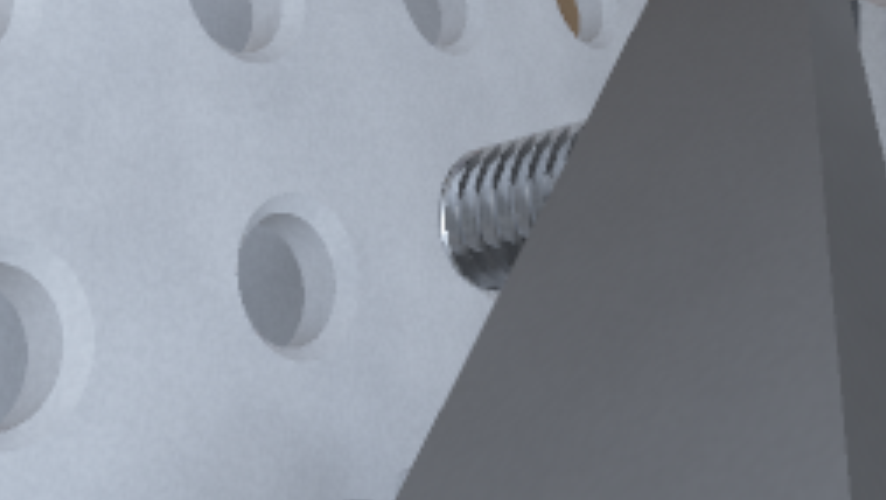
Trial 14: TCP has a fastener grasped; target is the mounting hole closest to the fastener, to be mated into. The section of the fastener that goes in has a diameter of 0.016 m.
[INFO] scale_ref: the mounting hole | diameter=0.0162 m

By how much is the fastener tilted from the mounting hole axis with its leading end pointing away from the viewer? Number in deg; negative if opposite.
+9

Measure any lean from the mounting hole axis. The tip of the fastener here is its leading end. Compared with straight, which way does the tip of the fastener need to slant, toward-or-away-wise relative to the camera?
Toward the camera

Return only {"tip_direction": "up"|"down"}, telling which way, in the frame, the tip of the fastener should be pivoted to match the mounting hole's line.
{"tip_direction": "down"}

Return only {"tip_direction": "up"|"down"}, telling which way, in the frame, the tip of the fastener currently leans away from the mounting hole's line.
{"tip_direction": "up"}

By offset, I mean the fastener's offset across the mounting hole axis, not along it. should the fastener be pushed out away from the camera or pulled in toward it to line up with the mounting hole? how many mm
pushed out away from the camera, 6.5 mm

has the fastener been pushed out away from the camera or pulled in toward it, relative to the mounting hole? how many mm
pulled in toward the camera, 6.5 mm
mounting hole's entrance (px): [300, 275]
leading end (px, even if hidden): [487, 219]
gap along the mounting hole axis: 32.4 mm
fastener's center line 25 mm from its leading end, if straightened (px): [679, 156]
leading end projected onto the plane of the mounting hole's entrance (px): [263, 293]
